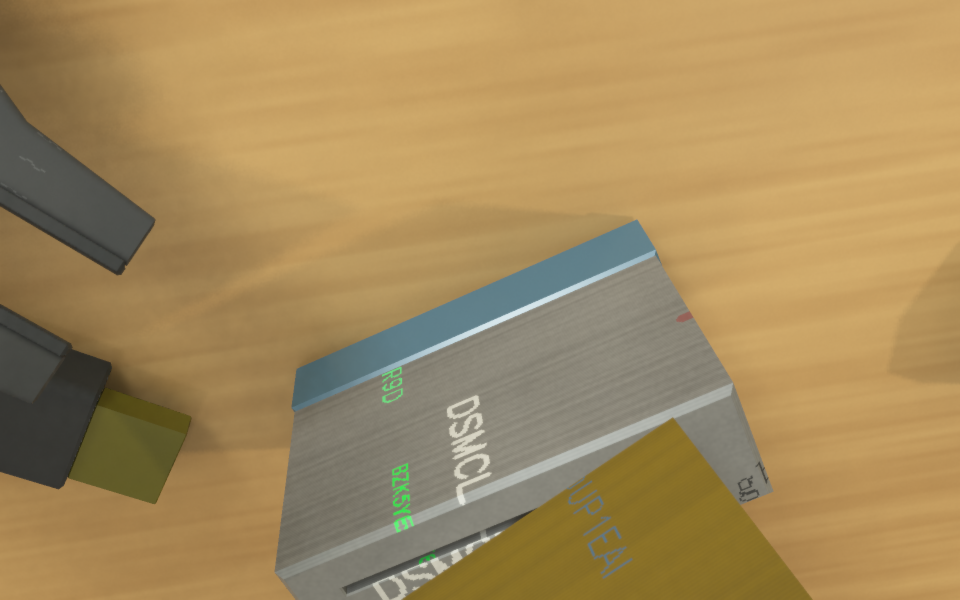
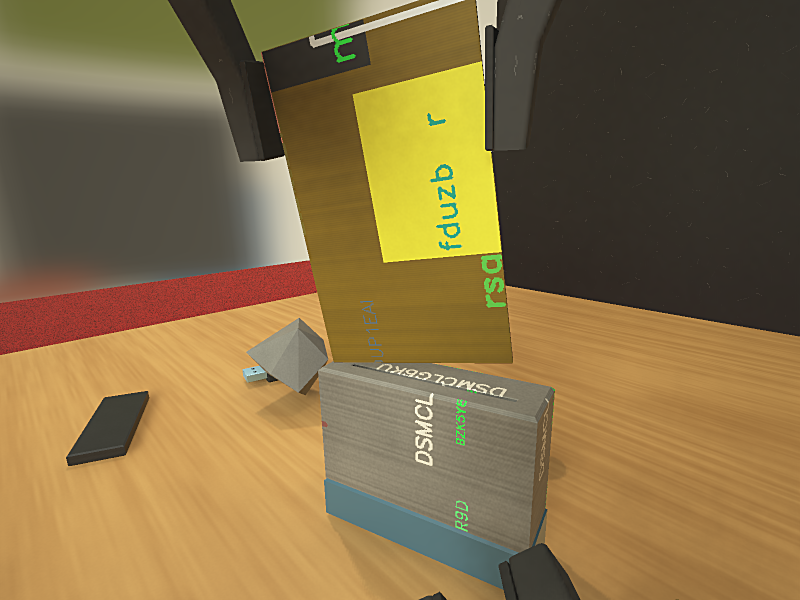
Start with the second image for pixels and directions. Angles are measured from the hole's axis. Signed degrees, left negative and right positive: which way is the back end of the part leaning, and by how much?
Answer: -8.5°

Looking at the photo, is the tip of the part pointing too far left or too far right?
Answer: It's pointing too far right.

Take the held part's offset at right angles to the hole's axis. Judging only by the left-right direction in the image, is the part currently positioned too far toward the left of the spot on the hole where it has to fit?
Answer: Yes

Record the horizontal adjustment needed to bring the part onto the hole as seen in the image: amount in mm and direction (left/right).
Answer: 2.9 mm right

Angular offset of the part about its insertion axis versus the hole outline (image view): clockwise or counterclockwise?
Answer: counterclockwise

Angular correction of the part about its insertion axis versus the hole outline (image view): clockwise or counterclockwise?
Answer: clockwise

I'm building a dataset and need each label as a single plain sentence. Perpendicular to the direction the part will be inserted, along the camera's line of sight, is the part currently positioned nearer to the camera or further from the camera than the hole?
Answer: It is positioned nearer to the camera.

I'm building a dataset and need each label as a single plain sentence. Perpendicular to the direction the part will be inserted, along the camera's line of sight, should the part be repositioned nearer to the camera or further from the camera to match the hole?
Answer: It should be repositioned further from the camera.

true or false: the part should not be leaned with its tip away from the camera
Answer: true

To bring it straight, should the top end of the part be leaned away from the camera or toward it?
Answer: Lean it 2.6 degrees away from the camera.
